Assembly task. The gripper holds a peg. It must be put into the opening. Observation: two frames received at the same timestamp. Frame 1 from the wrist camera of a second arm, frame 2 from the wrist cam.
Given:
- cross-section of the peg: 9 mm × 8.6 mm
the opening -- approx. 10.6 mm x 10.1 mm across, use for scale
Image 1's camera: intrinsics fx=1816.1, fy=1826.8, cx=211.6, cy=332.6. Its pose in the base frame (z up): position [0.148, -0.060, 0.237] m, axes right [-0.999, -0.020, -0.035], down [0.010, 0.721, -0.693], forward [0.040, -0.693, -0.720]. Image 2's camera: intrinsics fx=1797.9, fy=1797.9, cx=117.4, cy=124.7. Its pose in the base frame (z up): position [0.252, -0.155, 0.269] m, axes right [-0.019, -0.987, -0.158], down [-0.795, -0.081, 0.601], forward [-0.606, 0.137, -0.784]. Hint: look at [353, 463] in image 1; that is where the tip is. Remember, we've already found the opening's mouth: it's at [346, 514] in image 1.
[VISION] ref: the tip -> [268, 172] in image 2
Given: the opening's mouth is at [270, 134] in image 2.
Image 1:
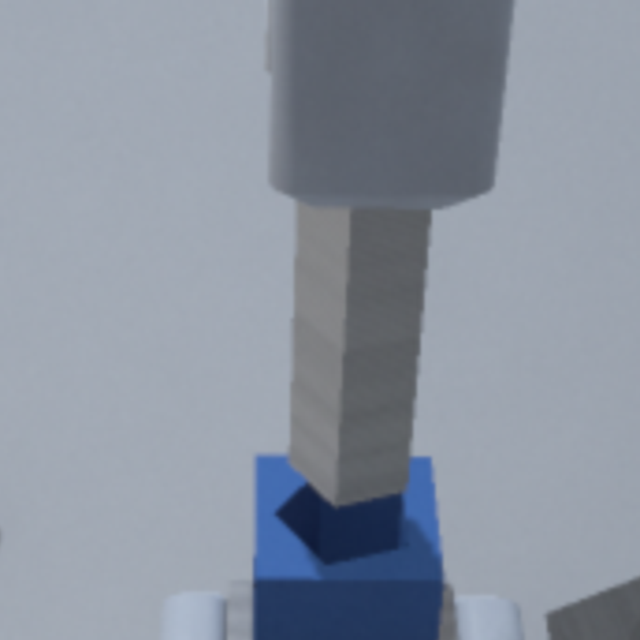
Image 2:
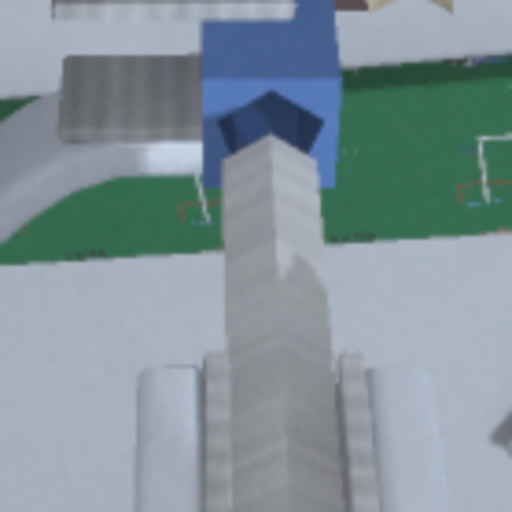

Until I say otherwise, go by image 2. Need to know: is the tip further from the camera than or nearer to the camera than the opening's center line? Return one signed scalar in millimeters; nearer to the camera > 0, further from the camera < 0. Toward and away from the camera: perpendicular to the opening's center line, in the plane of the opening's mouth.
-0.2

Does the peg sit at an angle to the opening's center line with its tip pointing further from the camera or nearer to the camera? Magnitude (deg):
0.0°

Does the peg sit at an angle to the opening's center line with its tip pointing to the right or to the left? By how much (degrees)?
0.0°
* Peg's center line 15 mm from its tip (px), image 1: [362, 302]
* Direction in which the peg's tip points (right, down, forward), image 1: [0.00, 0.78, 0.63]
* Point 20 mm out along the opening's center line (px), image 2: [277, 274]
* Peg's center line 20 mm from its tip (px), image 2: [276, 320]
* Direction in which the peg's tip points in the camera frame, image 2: [0.03, -0.63, 0.78]
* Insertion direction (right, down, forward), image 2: [0.03, -0.63, 0.78]
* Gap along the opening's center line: 5.6 mm
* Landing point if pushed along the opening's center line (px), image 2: [267, 136]
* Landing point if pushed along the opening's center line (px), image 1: [349, 517]
